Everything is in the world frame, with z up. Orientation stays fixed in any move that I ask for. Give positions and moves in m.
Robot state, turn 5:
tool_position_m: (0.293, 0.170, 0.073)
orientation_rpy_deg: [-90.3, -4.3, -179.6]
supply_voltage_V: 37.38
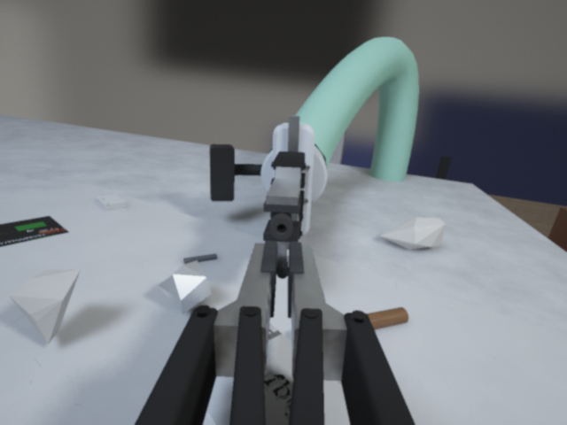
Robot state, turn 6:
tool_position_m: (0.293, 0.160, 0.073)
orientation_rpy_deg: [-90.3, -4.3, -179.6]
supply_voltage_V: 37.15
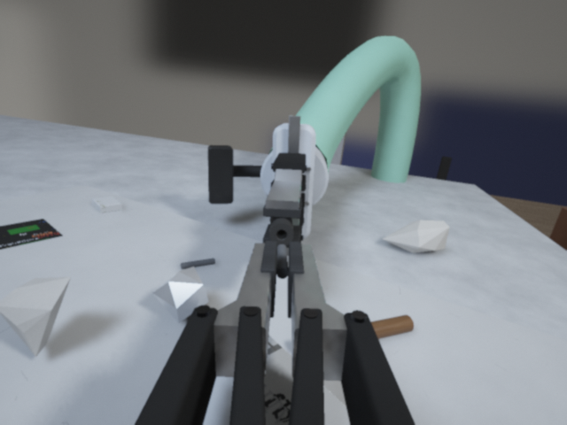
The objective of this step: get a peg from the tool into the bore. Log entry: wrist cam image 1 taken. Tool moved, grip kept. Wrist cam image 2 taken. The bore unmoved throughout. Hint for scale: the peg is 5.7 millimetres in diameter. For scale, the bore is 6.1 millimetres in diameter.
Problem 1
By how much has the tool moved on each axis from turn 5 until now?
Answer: (0.000, -0.010, 0.000)
